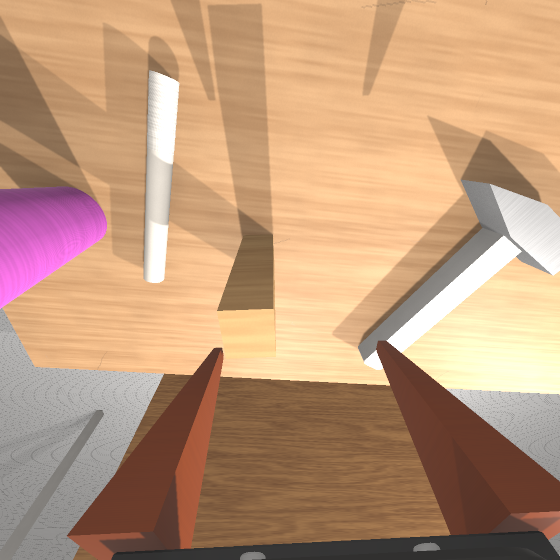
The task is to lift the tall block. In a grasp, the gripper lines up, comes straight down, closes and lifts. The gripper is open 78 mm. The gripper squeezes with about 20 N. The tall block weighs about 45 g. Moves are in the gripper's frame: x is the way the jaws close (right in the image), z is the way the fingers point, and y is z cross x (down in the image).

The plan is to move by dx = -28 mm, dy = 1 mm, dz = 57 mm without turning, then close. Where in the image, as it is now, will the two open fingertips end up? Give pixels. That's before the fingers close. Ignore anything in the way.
[199, 295] and [307, 290]

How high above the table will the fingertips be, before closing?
45 mm

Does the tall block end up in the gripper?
Yes
